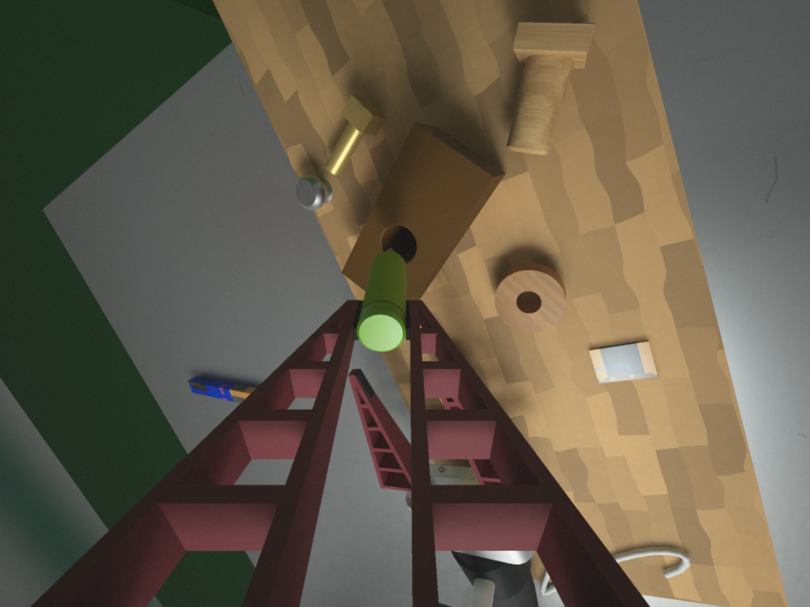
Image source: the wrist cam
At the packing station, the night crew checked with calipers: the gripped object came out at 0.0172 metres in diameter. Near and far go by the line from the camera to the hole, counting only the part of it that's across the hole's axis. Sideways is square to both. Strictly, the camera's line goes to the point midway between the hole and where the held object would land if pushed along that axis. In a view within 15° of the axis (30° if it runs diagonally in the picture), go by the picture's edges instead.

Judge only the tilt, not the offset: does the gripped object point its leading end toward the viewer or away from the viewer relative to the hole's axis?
away
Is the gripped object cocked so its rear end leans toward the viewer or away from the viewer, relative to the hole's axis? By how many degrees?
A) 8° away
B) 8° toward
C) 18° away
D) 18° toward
D
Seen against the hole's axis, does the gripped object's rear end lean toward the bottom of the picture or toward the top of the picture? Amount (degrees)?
down, 16°
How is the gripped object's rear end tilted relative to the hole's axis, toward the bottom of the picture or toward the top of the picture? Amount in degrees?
down, 16°
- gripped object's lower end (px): (391, 249)
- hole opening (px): (398, 244)
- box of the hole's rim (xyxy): [381, 225, 415, 263]
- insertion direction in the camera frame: [0.40, -0.36, 0.84]
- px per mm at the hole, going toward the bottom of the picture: 1.7
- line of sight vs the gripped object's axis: 20°
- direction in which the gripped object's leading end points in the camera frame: [0.00, -0.48, 0.88]
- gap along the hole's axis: 7.9 mm
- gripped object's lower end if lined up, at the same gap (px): (392, 247)
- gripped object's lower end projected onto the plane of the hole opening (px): (397, 246)
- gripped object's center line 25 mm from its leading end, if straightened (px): (369, 260)
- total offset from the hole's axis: 1.1 mm
